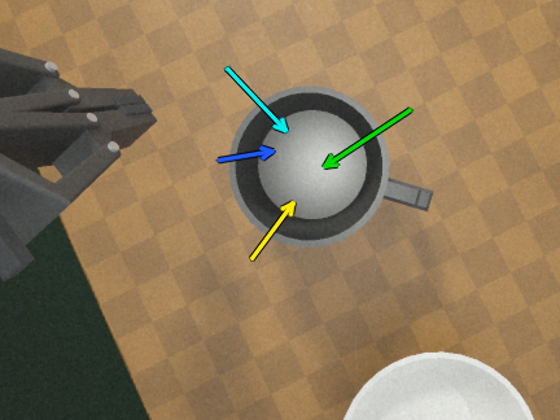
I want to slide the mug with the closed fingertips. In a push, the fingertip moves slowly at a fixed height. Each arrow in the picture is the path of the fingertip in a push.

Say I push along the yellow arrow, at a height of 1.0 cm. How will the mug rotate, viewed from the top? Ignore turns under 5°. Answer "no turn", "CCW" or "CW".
no turn
